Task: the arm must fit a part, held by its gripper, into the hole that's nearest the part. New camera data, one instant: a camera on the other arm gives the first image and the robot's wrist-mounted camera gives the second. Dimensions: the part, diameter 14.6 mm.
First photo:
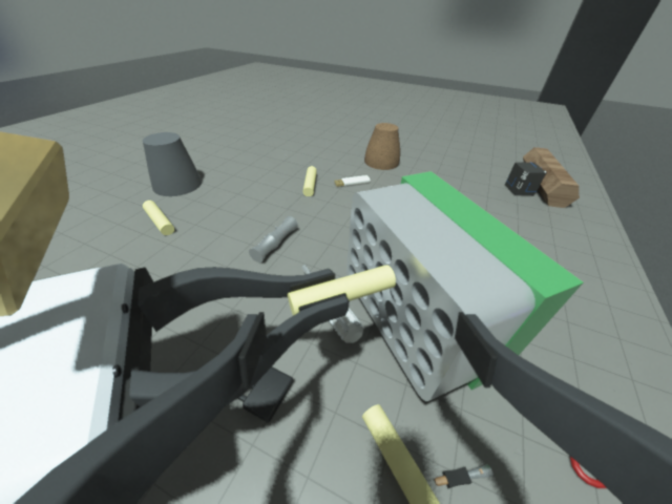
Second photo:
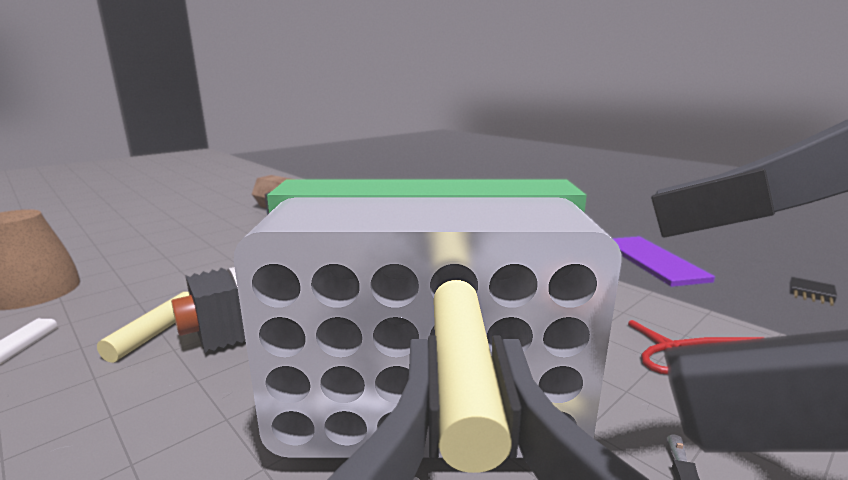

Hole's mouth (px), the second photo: (454, 286)
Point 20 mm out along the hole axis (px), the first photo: (373, 280)
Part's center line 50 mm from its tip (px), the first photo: (314, 299)
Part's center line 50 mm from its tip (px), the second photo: (469, 400)
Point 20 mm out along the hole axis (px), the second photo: (457, 314)
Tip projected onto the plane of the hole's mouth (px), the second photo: (453, 288)
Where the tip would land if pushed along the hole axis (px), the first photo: (401, 272)
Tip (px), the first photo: (389, 276)
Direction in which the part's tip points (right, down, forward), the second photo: [0.00, -0.34, 0.94]
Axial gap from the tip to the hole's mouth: 9.0 mm
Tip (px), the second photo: (455, 300)
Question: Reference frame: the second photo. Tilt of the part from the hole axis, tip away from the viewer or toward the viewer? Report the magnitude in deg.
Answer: 0°
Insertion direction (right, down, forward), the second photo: [0.00, -0.34, 0.94]
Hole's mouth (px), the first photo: (401, 271)
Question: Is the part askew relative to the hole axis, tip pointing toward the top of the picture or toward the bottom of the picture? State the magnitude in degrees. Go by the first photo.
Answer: 0°
